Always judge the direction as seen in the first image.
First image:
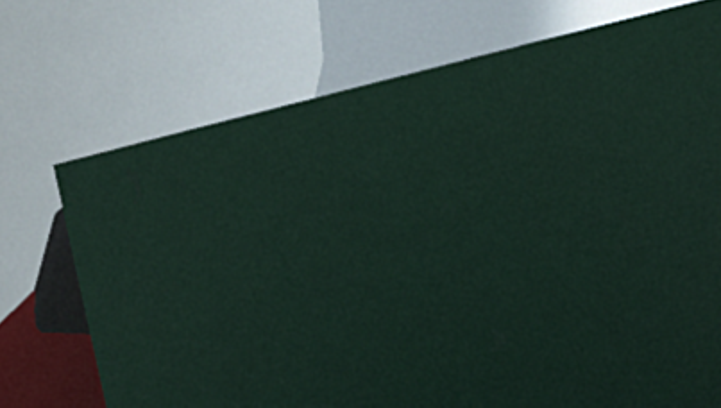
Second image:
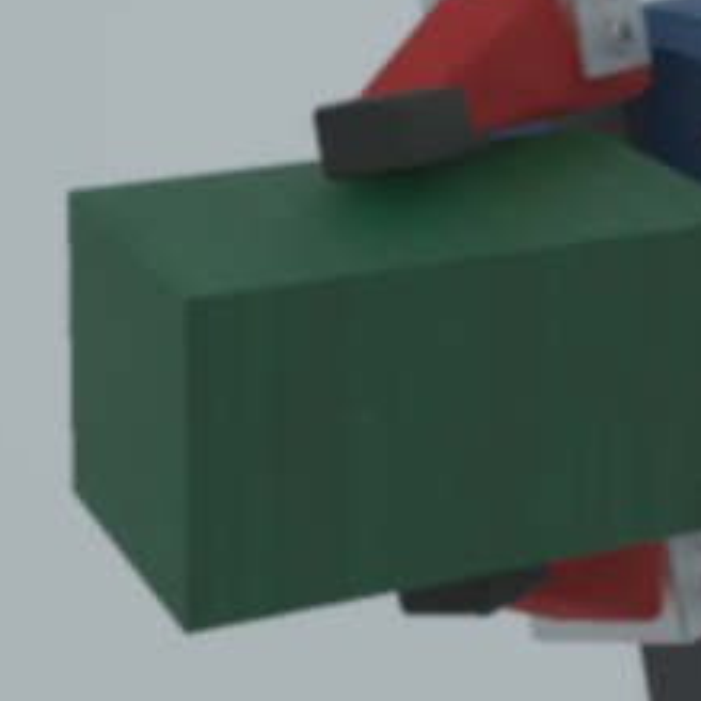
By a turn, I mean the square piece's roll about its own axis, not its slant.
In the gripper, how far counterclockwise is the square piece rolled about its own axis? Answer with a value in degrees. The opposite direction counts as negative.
17
